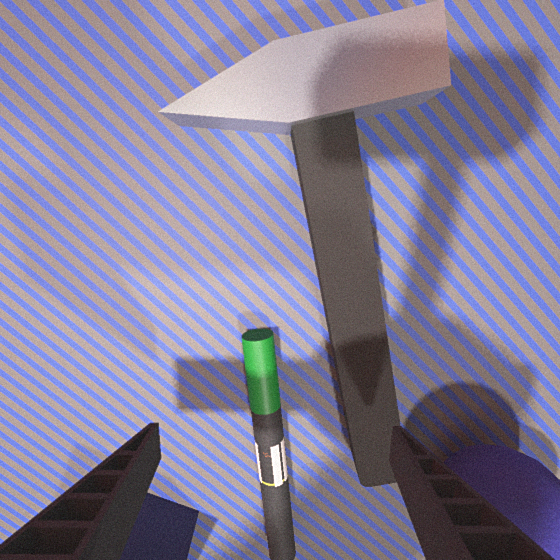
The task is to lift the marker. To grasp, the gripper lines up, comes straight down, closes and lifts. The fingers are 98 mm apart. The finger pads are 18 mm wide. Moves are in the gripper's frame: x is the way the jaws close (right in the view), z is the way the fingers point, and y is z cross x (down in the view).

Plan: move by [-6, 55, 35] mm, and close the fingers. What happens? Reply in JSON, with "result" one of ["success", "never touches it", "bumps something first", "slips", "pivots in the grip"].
{"result": "success"}
